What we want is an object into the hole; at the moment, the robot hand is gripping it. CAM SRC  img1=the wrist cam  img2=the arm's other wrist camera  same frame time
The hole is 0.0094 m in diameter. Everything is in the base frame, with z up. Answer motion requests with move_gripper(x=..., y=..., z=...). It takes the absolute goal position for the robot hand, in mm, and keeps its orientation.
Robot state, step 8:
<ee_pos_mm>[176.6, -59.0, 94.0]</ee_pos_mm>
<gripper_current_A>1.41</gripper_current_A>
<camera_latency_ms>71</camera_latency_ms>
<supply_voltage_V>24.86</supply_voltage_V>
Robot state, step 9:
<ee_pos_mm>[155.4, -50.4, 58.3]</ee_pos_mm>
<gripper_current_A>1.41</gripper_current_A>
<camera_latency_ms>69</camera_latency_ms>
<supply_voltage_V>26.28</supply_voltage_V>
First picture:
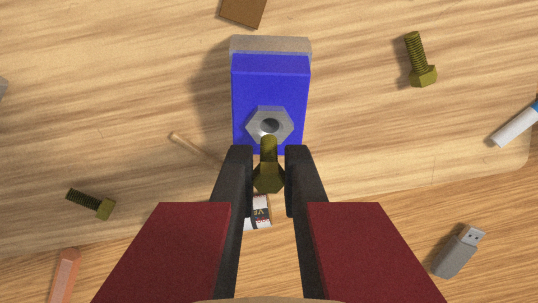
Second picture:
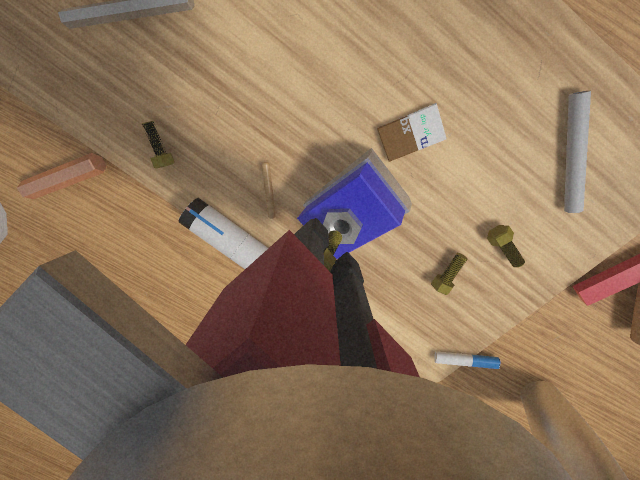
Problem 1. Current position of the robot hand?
[155.4, -50.4, 58.3]

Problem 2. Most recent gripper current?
1.41 A

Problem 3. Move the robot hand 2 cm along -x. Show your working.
Now at [155.4, -50.4, 58.3]
Move by [-20.0, 0.0, 0.0]
x: 155.4 - 20.0 = 135.4
y: -50.4 + 0.0 = -50.4
z: 58.3 + 0.0 = 58.3
=> move_gripper(x=135.4, y=-50.4, z=58.3)
